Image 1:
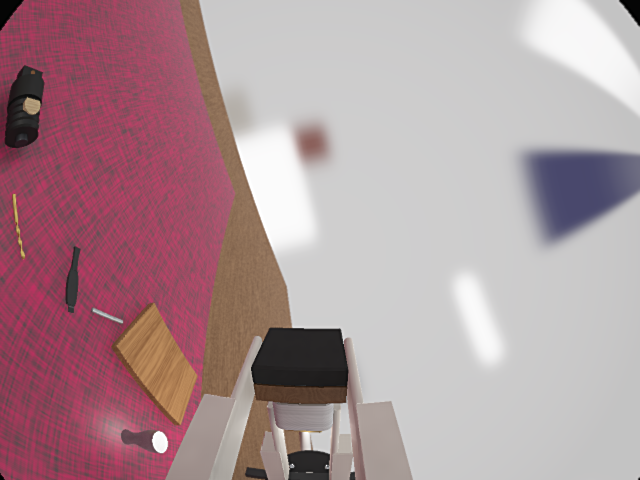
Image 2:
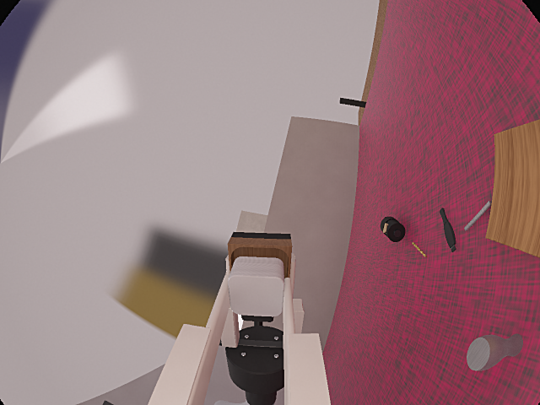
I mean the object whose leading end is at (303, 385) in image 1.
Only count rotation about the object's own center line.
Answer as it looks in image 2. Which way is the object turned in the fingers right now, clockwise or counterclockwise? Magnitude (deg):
0.0 deg
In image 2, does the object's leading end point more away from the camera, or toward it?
Away
